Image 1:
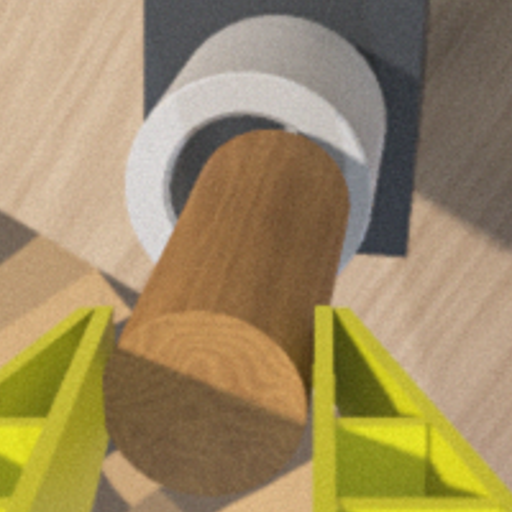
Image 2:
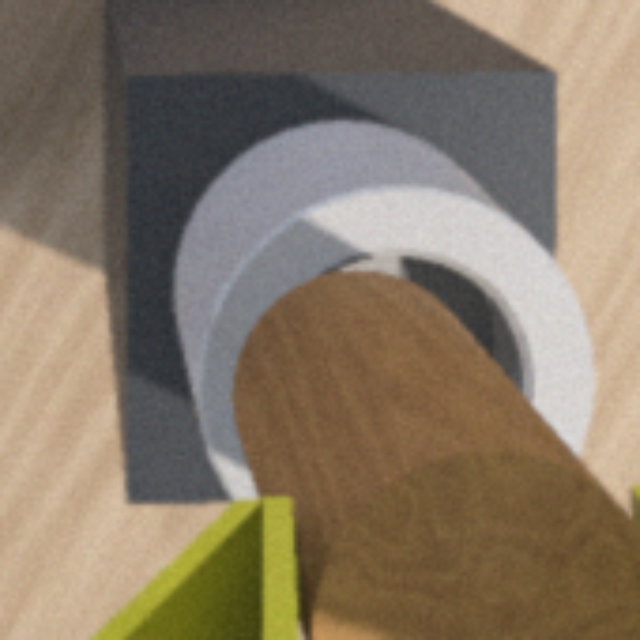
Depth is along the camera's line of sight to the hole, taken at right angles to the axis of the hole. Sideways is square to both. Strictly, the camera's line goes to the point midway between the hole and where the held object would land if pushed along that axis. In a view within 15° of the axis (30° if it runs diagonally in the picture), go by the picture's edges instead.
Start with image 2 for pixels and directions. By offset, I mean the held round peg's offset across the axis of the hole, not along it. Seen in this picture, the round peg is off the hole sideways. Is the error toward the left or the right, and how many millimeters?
Toward the left, 3 mm
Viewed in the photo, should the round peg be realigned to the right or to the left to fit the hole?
Right
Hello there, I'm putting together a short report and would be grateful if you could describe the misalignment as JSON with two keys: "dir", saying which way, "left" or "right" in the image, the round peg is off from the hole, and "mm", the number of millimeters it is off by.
{"dir": "left", "mm": 3}
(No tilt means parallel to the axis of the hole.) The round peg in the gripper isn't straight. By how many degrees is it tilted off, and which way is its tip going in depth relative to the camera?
1.6°, tip away from the camera
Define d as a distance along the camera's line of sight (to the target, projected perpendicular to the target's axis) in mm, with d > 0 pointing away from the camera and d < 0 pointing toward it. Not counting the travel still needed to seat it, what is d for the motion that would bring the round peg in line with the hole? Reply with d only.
2
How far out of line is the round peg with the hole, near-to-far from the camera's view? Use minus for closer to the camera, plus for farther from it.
-2 mm
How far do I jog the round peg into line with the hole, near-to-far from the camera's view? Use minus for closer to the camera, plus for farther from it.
+2 mm
